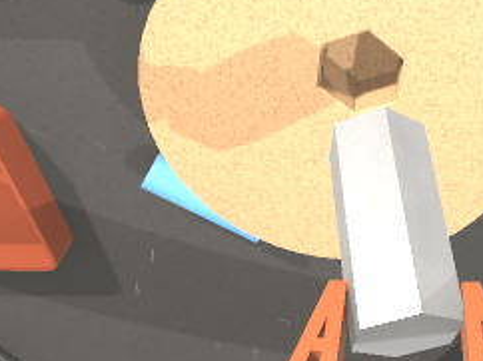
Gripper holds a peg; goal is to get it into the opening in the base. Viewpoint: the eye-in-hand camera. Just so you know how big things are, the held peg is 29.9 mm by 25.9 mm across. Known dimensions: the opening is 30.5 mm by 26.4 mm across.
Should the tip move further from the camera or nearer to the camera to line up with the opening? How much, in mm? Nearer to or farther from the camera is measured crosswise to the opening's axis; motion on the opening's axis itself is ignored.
0.3 mm nearer
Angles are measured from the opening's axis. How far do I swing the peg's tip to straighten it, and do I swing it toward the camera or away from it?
17°, away from the camera
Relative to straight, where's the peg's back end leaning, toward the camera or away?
It's leaning away from the camera.
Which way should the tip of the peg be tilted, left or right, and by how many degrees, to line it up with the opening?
Right, 13 degrees
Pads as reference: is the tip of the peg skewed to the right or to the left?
Left
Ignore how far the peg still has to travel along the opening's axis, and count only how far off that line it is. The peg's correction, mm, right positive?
-7.3 mm
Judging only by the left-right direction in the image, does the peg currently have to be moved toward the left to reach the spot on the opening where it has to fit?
Yes
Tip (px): [376, 140]
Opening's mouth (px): [360, 75]
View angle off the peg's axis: 53 degrees
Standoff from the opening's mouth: 37.1 mm
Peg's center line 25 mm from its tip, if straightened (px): [370, 194]
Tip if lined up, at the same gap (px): [351, 136]
